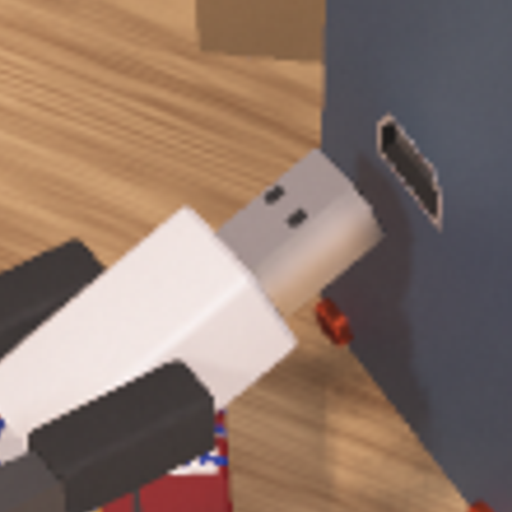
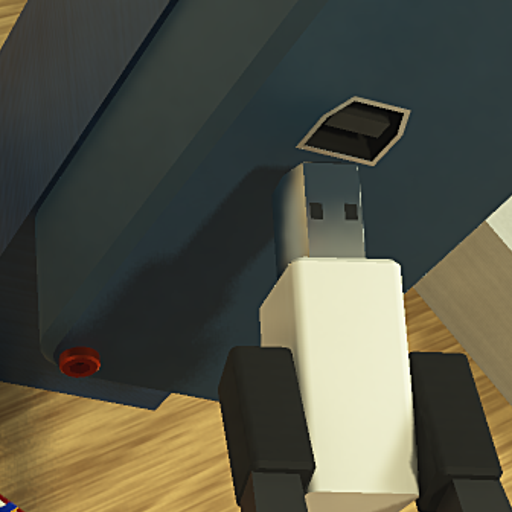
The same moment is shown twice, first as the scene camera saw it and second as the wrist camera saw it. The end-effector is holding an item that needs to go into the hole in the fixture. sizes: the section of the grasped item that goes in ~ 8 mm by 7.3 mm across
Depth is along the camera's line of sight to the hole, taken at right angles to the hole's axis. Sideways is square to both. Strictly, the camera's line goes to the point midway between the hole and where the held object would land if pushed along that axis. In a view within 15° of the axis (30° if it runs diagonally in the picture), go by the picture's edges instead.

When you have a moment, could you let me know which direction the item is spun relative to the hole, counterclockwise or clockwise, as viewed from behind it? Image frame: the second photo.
Counterclockwise

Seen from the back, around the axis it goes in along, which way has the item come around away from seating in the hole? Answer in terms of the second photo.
Counterclockwise

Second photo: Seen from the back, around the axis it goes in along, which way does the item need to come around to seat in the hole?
Clockwise

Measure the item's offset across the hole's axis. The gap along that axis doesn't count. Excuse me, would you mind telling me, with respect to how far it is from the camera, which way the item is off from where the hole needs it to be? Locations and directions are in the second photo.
Too far from the camera

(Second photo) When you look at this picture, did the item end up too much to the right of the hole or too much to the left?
left

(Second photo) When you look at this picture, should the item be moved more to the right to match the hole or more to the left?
right

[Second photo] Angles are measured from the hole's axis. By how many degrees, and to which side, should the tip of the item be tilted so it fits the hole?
4.1° to the left

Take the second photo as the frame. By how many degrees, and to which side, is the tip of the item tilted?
4.1° to the right

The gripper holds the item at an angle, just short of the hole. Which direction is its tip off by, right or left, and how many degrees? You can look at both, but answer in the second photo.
Right, 4.1 degrees

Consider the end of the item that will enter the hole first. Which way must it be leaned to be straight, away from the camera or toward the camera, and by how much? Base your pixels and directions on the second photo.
Away from the camera, 10.9°
